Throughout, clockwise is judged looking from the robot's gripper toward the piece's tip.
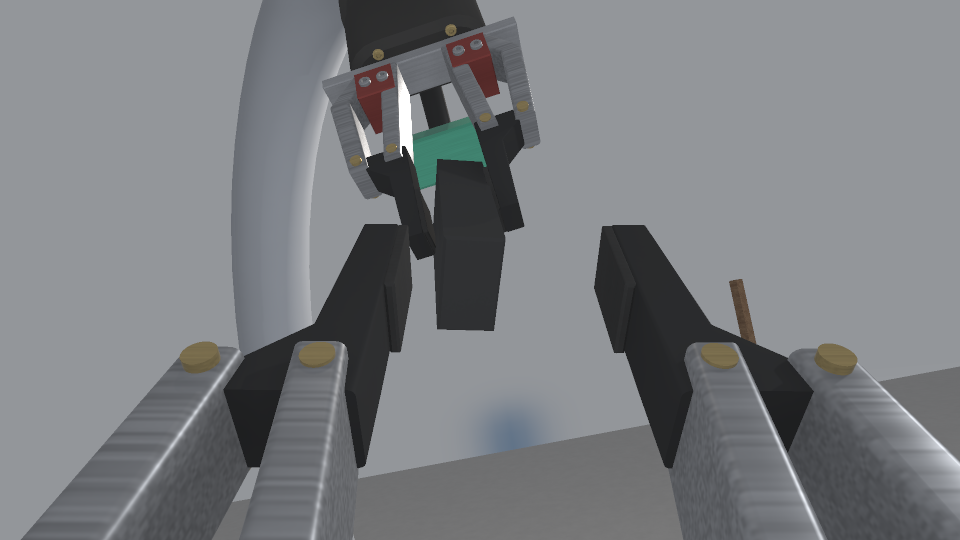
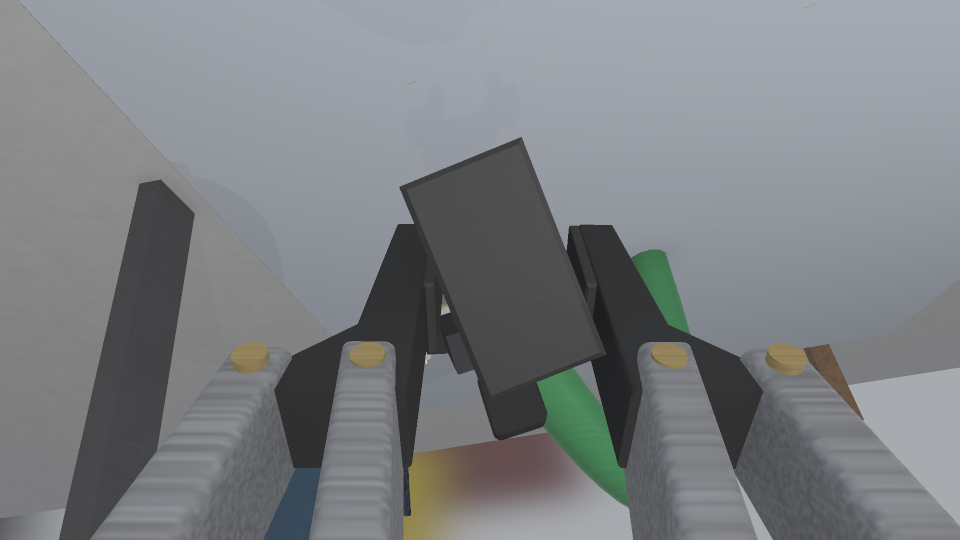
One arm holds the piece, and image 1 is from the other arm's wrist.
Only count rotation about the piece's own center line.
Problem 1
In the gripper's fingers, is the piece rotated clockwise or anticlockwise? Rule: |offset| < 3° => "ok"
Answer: anticlockwise

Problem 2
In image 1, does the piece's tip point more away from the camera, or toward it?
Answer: toward

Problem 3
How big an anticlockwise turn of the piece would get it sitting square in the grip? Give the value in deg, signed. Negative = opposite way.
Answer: -22
